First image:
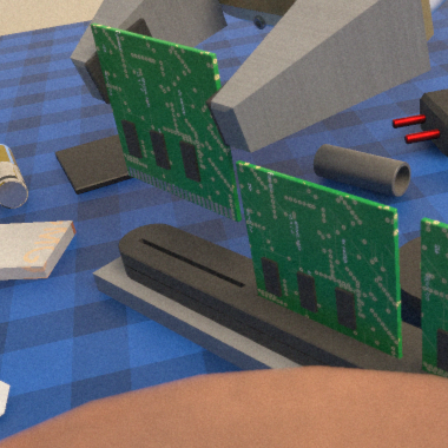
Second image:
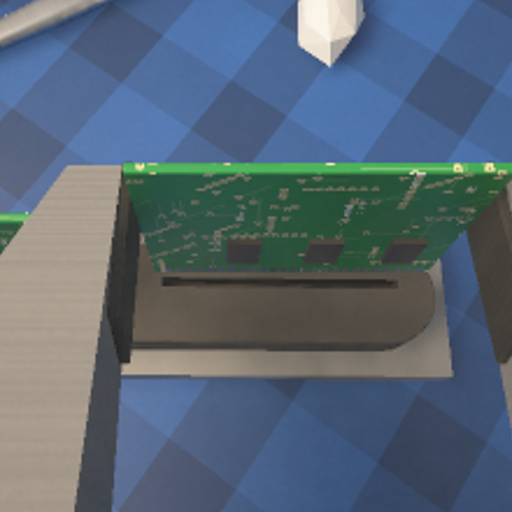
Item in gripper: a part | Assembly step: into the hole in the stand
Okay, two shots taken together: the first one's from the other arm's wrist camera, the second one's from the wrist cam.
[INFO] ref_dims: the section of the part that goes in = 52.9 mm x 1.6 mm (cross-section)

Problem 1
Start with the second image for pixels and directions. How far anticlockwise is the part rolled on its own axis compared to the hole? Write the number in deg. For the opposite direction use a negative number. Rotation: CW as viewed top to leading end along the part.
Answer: 0.1
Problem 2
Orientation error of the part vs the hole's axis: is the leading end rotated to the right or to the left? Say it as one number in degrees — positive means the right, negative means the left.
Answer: 2.7
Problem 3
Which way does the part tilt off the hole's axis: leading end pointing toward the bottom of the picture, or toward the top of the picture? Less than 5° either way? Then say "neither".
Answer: neither
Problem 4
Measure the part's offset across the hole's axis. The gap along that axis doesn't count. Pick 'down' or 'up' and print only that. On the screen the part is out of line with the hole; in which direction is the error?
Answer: down
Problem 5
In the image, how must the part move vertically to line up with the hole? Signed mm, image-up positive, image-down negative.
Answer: +2.7 mm
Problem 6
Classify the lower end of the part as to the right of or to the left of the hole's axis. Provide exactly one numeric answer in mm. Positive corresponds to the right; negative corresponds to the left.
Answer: -0.7
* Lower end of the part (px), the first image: (181, 196)
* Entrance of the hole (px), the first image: (188, 261)
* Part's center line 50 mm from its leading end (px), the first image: (149, 43)
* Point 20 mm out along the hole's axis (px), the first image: (176, 210)
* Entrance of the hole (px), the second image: (280, 283)
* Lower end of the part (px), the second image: (290, 268)
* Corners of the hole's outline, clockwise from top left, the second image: (162, 277), (396, 279), (397, 289), (162, 286)
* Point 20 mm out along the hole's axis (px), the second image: (291, 260)
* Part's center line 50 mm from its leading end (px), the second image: (318, 172)
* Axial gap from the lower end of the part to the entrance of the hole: 23.9 mm
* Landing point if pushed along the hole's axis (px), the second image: (277, 295)
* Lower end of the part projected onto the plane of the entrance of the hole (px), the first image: (195, 258)
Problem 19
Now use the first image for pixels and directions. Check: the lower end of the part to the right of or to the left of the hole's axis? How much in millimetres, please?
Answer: Right, 2.6 mm
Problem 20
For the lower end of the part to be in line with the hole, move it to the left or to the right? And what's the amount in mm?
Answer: Left, 2.6 mm
